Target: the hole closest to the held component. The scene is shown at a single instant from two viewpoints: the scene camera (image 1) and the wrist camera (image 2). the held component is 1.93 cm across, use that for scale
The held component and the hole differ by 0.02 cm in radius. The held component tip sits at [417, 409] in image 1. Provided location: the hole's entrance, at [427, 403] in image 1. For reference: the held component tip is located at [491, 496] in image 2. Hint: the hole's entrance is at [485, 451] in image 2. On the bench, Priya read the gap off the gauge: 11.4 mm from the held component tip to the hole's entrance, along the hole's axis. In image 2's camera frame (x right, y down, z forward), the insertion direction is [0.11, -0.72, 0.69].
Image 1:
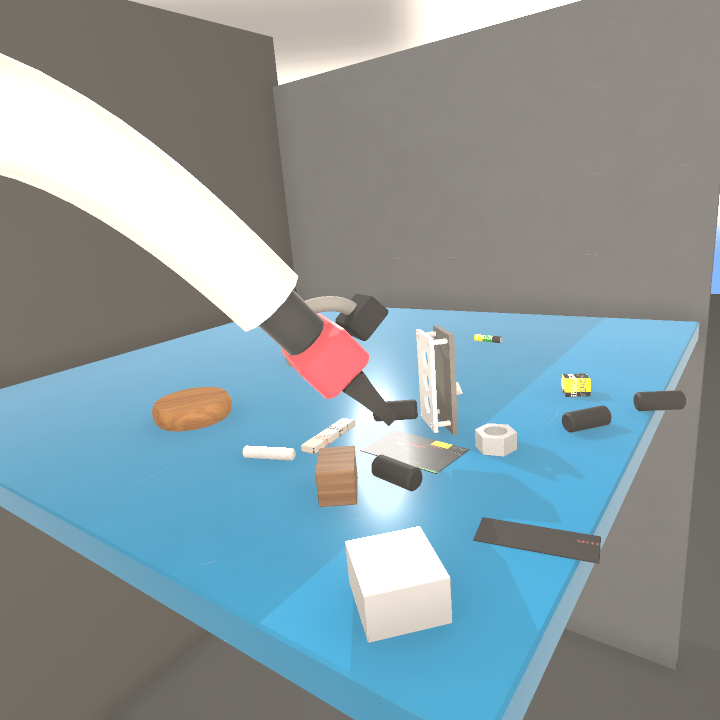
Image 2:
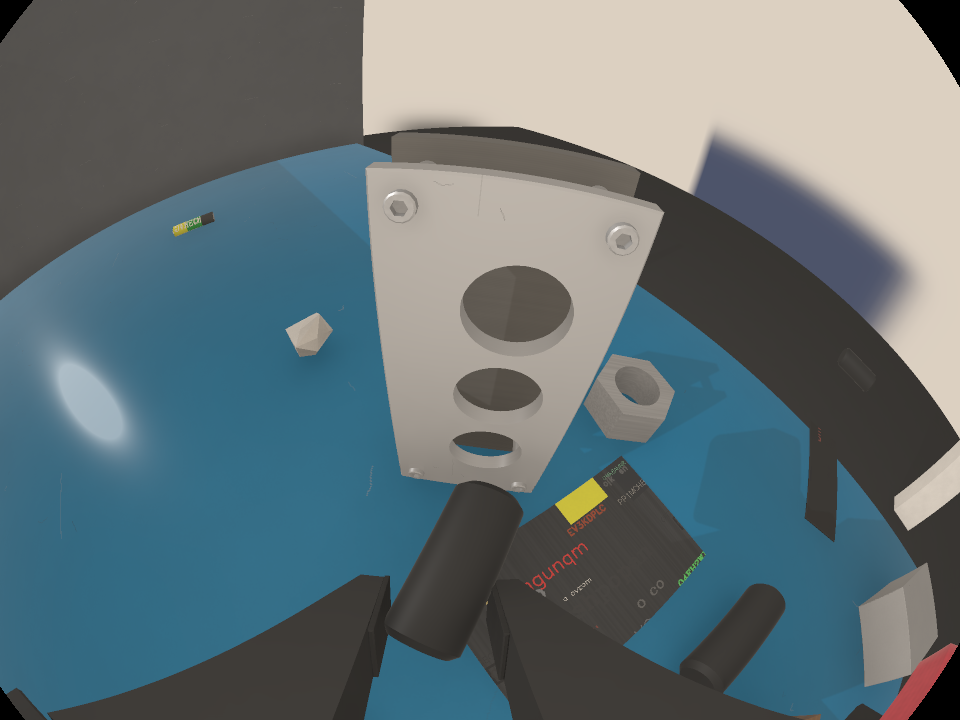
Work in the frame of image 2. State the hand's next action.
Swing the held component's rear end 17° right, pivoting on its tip. Shift the held component 2.7 mm left and 3.8 mm towards the camera. Then push it straight in.
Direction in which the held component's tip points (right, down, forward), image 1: [0.99, -0.08, -0.15]
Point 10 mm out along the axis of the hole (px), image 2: [481, 484]
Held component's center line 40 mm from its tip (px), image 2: [423, 635]
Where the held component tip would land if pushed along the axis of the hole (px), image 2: [494, 458]
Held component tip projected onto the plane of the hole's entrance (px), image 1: [428, 407]
